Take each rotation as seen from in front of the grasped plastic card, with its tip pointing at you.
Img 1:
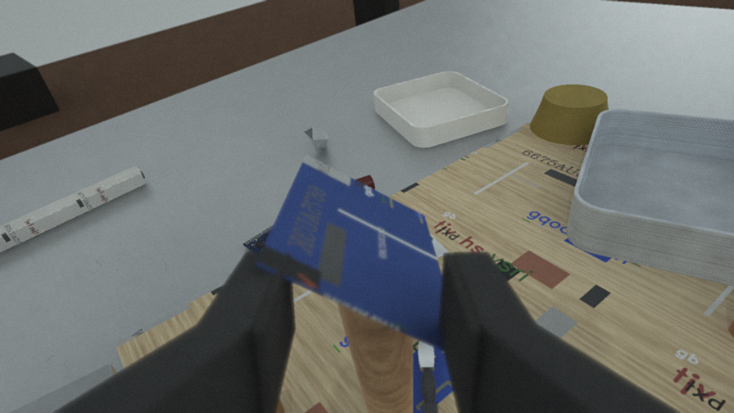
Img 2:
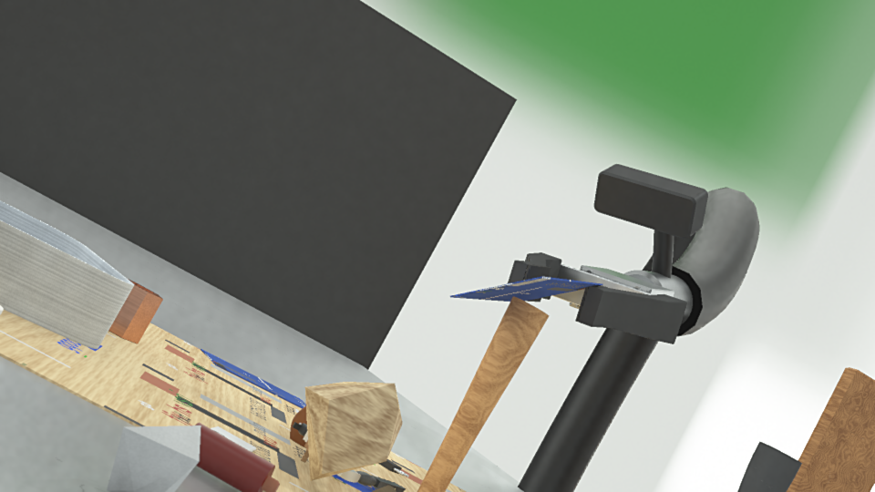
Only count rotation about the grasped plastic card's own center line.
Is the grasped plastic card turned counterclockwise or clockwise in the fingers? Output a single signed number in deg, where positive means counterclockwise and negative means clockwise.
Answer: 29
